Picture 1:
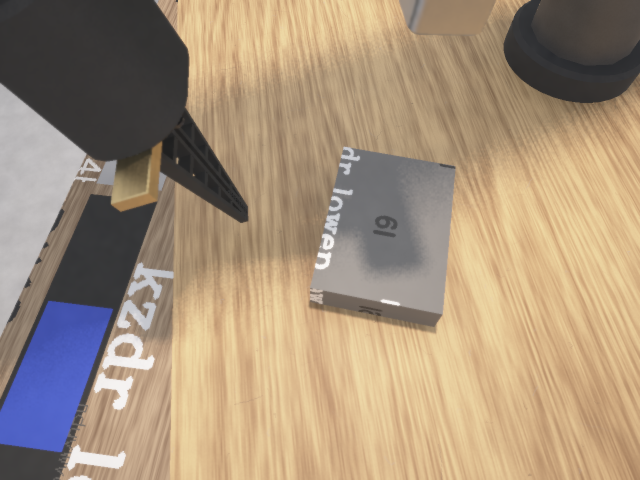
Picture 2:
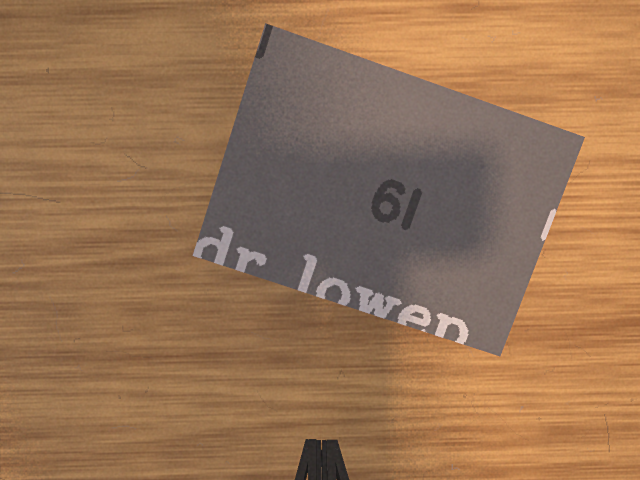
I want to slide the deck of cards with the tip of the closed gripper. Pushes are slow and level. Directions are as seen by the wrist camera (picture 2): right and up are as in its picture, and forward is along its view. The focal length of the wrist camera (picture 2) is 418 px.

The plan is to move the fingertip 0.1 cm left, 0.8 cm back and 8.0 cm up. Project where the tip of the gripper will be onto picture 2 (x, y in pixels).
(317, 170)

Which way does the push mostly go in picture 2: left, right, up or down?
up

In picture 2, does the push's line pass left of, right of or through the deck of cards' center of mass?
Left of it

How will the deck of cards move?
It slides, and turns clockwise by about 30° (seen from above).
